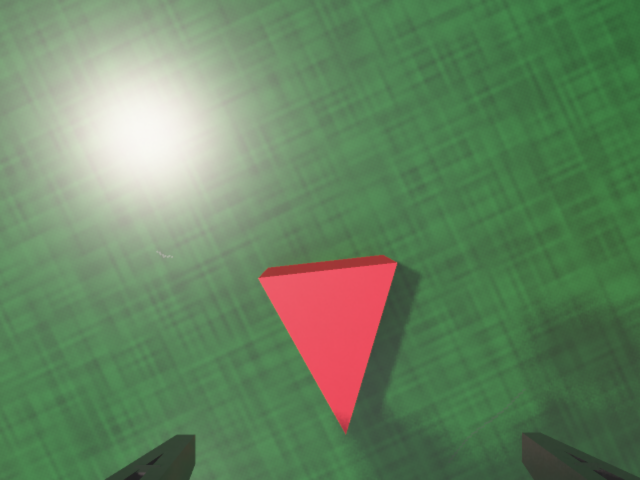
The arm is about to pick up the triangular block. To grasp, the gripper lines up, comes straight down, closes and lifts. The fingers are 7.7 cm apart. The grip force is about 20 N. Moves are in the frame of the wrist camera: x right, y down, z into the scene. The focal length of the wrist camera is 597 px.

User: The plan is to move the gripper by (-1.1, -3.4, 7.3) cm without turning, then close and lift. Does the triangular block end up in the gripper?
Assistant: Yes

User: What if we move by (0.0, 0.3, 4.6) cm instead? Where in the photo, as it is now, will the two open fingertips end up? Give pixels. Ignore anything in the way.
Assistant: (226, 405) and (471, 404)

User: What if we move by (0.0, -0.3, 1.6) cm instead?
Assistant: (208, 416) and (500, 415)

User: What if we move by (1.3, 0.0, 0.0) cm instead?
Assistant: (249, 448) and (575, 447)

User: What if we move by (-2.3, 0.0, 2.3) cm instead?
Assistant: (128, 418) and (408, 417)
